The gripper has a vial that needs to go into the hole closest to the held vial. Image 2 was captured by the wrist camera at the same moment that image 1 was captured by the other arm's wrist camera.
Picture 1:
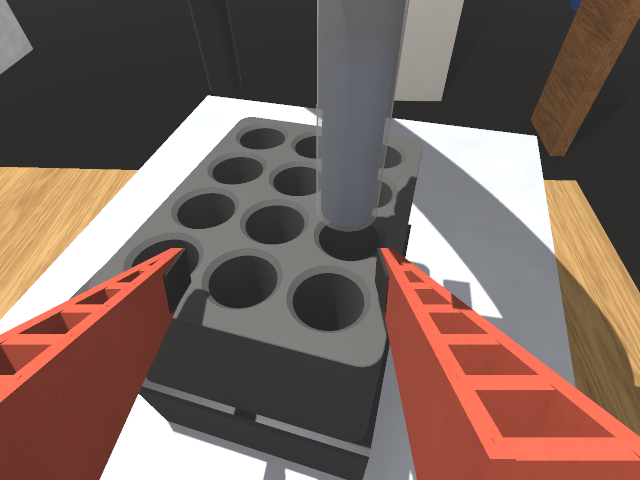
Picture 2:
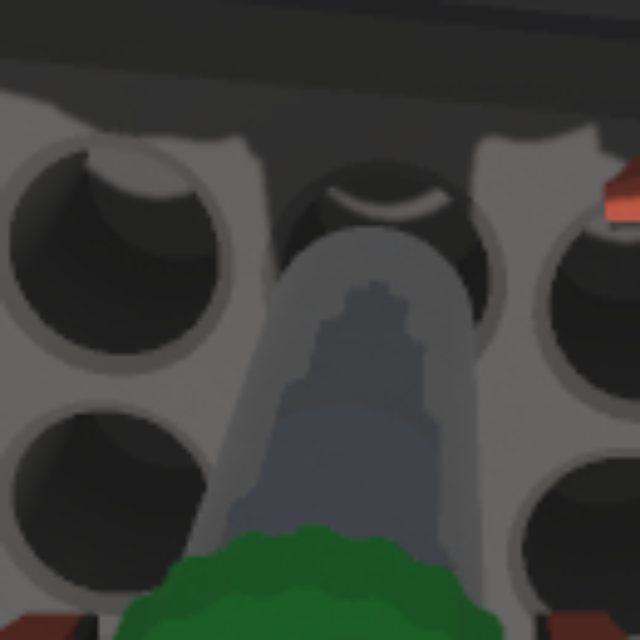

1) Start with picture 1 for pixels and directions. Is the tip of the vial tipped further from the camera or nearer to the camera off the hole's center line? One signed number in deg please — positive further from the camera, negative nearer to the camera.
+1
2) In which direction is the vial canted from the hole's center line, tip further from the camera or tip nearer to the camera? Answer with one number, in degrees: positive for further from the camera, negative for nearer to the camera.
+1
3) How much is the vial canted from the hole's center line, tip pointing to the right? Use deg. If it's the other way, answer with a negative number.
-1
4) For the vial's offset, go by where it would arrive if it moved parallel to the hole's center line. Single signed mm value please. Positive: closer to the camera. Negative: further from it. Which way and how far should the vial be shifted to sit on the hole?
1
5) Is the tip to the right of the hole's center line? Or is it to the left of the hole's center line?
left
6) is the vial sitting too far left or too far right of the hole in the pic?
too far left
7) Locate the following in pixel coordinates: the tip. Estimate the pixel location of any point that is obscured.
(346, 212)
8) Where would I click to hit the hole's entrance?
(349, 234)
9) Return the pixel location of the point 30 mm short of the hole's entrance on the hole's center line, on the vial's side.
(354, 170)
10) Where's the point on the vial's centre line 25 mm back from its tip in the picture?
(350, 155)
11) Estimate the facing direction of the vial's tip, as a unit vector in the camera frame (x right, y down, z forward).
[-0.01, 0.70, 0.71]
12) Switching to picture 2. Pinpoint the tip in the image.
(371, 325)
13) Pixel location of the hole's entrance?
(384, 283)
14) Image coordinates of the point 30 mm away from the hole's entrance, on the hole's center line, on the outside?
(367, 362)
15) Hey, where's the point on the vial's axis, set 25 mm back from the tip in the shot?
(361, 394)
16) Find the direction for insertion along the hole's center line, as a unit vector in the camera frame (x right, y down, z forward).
[0.00, -0.41, 0.91]
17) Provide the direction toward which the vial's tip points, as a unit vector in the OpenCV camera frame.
[-0.02, -0.40, 0.92]
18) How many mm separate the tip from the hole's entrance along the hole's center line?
11 mm
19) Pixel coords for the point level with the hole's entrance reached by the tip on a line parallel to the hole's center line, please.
(377, 299)
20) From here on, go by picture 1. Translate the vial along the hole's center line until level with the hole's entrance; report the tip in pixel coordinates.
(345, 232)
